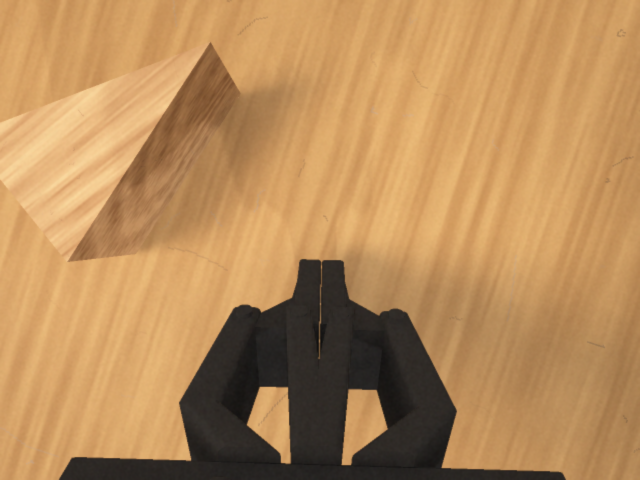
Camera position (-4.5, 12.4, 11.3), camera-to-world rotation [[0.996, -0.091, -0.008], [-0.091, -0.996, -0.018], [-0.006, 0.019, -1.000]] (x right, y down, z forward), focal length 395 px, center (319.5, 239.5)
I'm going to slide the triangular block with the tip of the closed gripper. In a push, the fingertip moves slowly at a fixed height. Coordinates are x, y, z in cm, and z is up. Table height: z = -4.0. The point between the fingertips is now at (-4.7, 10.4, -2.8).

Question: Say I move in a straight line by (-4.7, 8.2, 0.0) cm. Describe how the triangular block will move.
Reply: It slides, and turns counterclockwise by about 30° (seen from above).

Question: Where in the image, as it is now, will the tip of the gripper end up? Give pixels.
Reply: (167, 72)

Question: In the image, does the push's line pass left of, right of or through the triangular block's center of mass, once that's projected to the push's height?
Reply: Right of it
